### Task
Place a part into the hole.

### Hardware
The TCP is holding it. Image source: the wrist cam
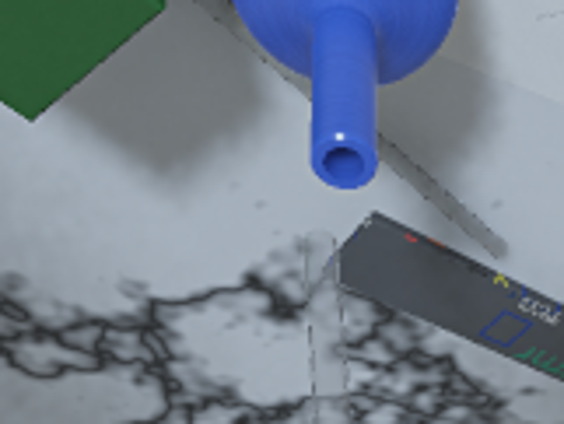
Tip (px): [320, 243]
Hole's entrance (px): [343, 164]
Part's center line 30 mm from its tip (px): [330, 384]
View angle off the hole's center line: 40°
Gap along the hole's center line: 0.0150 m
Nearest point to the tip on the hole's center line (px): [343, 235]
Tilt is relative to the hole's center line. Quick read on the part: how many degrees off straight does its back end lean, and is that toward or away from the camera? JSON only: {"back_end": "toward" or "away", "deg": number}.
{"back_end": "toward", "deg": 7}
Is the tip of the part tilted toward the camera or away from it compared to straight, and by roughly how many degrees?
Away from the camera, 7°
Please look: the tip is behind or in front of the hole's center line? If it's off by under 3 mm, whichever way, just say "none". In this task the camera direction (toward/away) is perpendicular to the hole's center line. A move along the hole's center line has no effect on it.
none
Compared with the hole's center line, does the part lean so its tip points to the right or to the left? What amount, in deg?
Left, 3°
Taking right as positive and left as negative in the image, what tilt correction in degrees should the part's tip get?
3°
